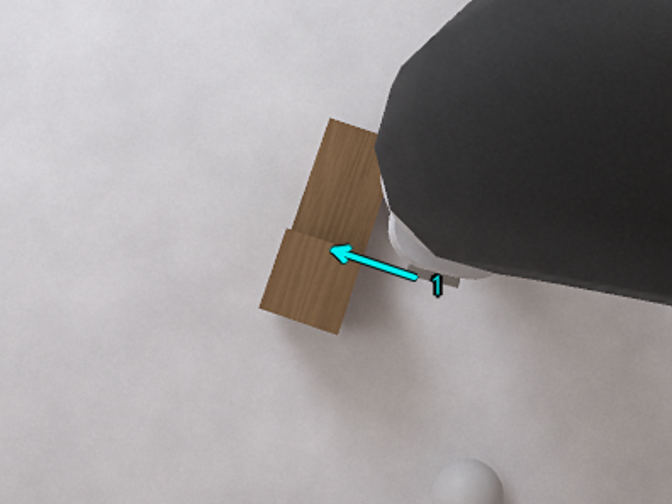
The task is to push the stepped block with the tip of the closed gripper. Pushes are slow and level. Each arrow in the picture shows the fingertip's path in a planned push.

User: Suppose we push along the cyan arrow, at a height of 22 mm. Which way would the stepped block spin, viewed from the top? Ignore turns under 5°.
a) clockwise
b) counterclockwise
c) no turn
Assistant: c
